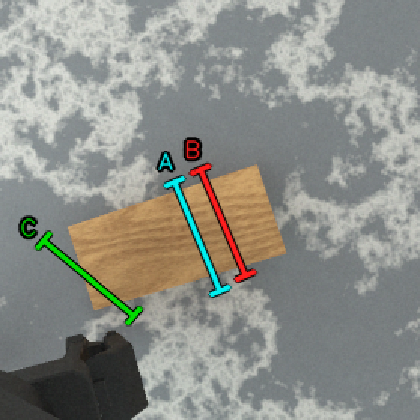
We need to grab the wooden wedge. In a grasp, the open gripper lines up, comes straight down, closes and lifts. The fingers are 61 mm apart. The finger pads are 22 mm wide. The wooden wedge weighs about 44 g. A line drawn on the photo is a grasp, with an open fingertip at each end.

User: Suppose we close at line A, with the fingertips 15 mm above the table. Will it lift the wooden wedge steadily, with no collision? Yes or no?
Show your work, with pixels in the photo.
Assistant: Open fingertips: (174, 182) and (219, 290)
Way in: clear.
The fingers overlap it by 7 mm from their tips.
Width at the pads: 47 mm
Once gripped, the pads press on it about 10° from head-on.
Weight: about 44 g
Center of mass: (195, 232), 1 mm horizontally from the middle of where it's gripped
The pads can hold that.
Answer: Yes
